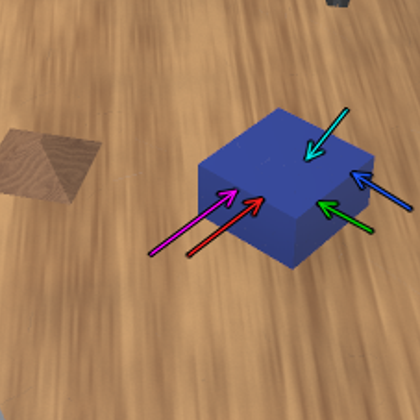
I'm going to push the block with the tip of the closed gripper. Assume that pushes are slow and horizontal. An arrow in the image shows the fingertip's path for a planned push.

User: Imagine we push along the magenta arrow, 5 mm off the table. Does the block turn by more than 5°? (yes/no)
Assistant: yes
